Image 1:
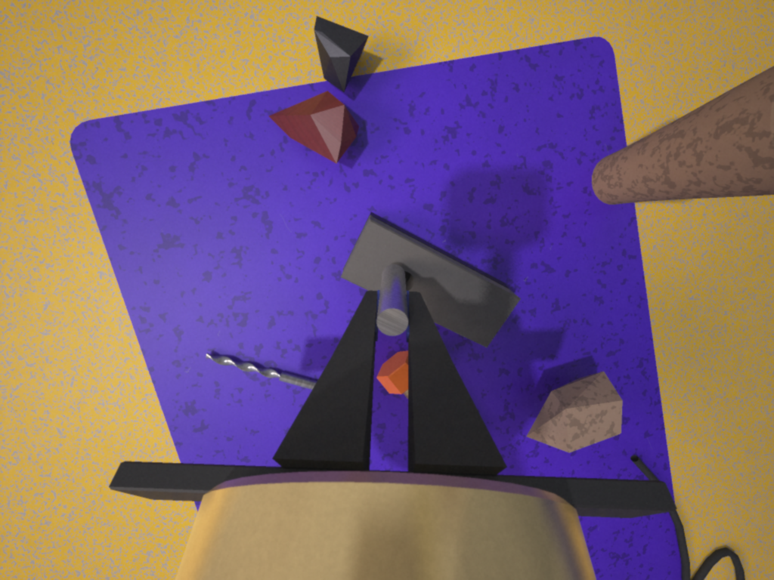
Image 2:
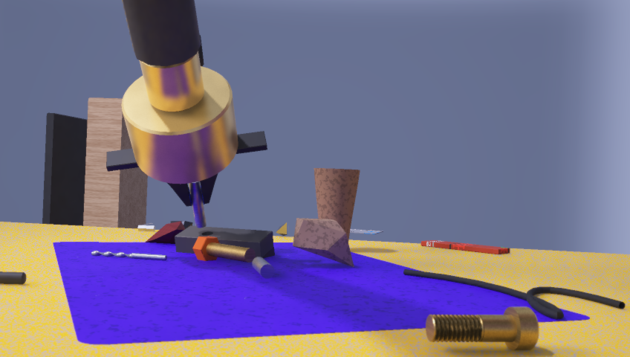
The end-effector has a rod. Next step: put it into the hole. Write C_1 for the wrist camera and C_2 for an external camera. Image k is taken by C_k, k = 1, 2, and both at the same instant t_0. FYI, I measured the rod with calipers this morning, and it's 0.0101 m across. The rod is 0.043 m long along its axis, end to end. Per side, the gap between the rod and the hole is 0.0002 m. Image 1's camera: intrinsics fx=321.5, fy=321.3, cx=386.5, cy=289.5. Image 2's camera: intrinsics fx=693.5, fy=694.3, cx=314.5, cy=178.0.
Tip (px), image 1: (393, 274)
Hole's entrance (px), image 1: (402, 281)
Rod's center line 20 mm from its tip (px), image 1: (393, 293)
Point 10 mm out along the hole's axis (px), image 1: (404, 288)
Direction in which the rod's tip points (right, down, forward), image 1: [0.03, -0.40, 0.92]
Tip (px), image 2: (201, 225)
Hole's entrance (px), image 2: (207, 233)
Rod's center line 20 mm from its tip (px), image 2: (198, 205)
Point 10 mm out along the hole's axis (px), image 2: (206, 222)
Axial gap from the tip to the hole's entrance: 6 mm
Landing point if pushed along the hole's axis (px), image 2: (201, 232)
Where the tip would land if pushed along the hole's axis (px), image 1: (392, 271)
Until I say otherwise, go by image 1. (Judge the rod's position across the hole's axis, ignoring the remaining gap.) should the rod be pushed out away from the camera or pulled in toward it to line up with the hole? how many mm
pushed out away from the camera, 6 mm
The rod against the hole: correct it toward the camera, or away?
away
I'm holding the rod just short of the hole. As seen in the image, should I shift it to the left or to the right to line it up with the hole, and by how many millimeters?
To the right, 3 mm
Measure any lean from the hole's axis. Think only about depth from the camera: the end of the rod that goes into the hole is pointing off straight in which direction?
Toward the camera
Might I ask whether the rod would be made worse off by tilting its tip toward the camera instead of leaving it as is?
Yes
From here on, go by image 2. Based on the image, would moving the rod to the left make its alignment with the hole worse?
Yes
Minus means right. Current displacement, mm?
5 mm
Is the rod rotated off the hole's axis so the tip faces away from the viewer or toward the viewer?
Away
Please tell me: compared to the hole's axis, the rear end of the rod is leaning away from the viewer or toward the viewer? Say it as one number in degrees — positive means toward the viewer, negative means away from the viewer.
5
